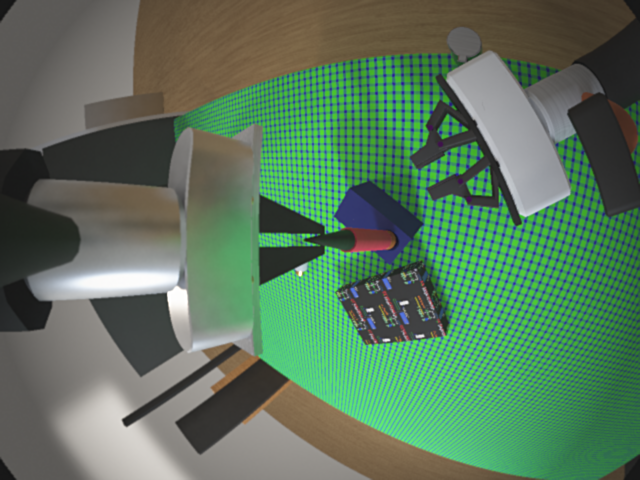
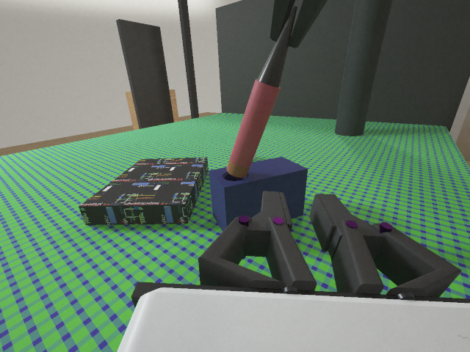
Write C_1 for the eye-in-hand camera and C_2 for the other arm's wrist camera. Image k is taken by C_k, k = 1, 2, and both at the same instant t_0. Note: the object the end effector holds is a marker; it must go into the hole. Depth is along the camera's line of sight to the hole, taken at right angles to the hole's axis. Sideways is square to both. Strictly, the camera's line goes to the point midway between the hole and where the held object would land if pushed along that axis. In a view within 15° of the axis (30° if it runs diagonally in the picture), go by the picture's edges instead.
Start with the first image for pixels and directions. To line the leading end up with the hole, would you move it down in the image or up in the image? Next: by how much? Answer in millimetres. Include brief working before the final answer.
Leading end at x=387, y=239, hole at x=388, y=240
Gap along the axis ≈ 3.0 mm
Pushed straight in, it lands at x=388, y=238
Its miss has a component of 0.9 px up in the image
Scale that way ≈ 1.0 px/mm
Offset = 0.9 / 1.0 = 0.9 mm
Answer: Down, 0.9 mm
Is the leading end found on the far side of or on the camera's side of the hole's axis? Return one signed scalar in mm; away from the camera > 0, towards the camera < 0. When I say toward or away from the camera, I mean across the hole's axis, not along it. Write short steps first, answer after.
The first image: leading end at x=387, y=239, hole at x=388, y=240
The second image: leading end at x=236, y=172, hole at x=235, y=175
Let g be the gap along the axis, d the offset away from the first image's camera, and s the offset downward in the first image
s ≈ -0.9 mm
In the first image it looks 0.9 mm out along the axis: 0.52 g + 0.86 d = 0.9
In the second image it looks 2.6 mm out along the axis: 0.92 g + 0.38 d - 0.1 s = 2.6
Solving: g = 3.1 mm, d = -0.8 mm
Answer: -0.8
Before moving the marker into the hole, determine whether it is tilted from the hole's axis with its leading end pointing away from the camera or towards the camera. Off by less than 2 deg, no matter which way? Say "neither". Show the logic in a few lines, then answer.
Leading end at x=387, y=239
50 mm back along its center line: x=362, y=239
If it were straight, that would be at x=364, y=261
The difference has a component of 11.0 px towards the camera
At about 0.98 px/mm, that's 11.0 / 0.98 = 11.2 mm
Its tail end leans asin(11.2 / 50) = 13° that way, so its leading end points away from the camera
Answer: Away
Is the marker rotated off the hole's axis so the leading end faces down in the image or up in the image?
Down
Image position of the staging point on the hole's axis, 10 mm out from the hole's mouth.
x=384, y=243
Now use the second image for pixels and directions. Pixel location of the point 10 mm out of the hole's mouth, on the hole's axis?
x=234, y=164
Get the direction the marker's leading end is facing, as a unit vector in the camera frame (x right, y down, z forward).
[-0.29, 0.81, 0.50]
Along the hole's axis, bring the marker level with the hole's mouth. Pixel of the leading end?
x=236, y=175
